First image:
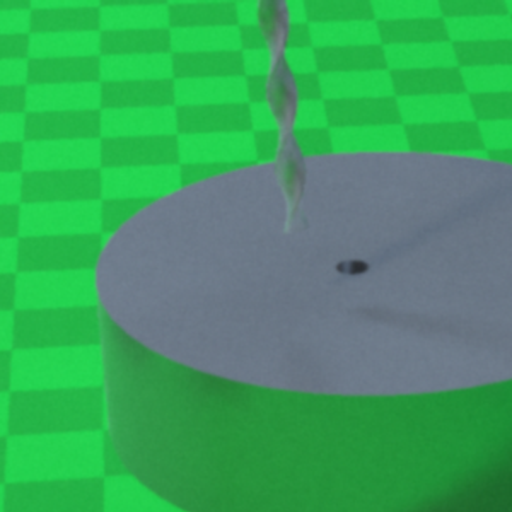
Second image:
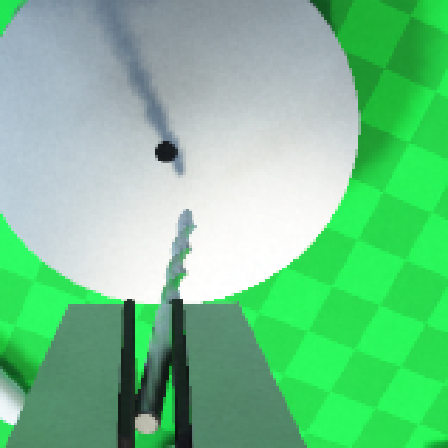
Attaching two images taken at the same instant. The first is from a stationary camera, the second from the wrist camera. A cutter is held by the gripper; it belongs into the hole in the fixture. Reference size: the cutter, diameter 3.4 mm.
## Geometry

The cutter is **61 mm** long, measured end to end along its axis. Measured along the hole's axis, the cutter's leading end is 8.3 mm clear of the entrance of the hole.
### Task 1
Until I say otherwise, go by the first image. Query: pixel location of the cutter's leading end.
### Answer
[296, 229]

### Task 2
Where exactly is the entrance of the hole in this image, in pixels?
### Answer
[352, 267]

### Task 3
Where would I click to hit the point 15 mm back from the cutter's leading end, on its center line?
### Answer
[282, 98]

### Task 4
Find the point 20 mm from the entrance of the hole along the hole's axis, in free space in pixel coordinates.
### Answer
[346, 105]

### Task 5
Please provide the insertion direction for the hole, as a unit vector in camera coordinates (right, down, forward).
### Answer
[-0.03, 0.86, 0.51]

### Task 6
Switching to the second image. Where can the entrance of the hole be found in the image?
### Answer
[165, 152]

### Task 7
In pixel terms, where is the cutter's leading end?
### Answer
[188, 217]

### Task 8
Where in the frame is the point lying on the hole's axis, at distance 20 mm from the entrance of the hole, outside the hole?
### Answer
[168, 195]

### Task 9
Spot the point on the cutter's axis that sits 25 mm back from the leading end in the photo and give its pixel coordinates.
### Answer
[174, 285]

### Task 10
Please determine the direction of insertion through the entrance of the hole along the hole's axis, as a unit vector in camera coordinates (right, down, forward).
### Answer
[0.02, -0.42, 0.91]

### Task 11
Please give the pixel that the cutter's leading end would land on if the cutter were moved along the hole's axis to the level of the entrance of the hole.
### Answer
[186, 199]

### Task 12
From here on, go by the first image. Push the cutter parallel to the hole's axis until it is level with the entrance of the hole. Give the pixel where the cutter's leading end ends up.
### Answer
[299, 295]

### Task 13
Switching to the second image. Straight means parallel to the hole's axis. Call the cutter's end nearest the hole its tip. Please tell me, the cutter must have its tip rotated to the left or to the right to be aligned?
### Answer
To the left.

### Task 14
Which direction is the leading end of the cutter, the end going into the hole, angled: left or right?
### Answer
right

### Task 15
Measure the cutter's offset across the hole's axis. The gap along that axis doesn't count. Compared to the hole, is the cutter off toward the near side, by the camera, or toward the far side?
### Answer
Toward the far side, 8.9 mm.

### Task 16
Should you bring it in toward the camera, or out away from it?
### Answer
In toward the camera

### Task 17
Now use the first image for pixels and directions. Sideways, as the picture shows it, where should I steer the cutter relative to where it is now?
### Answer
Further right

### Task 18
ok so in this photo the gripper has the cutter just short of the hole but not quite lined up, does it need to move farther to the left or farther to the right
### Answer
farther to the right
